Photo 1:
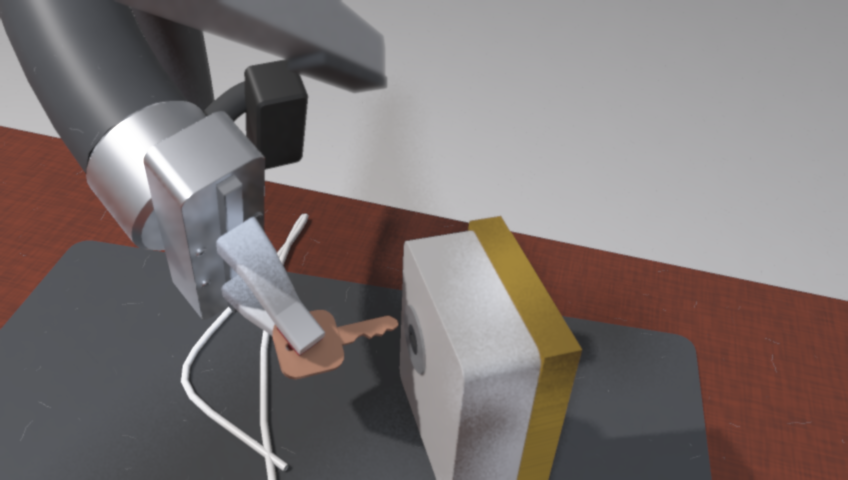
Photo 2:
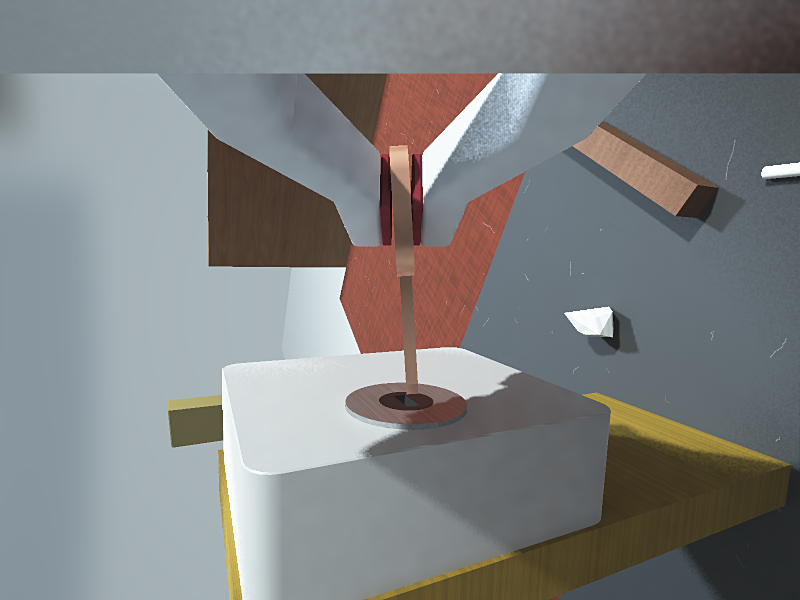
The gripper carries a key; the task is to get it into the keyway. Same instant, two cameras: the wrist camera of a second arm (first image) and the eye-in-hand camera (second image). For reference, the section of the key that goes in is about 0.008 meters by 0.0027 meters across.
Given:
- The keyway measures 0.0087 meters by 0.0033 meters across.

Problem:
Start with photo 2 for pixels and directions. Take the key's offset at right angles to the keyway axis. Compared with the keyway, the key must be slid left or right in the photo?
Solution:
Left
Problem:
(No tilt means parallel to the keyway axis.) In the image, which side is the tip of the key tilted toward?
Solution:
Right
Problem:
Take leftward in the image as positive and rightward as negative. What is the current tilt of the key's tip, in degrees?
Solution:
-5.1°
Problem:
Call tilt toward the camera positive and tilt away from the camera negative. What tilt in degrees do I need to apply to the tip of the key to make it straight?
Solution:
-3.7°
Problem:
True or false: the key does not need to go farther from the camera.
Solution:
False
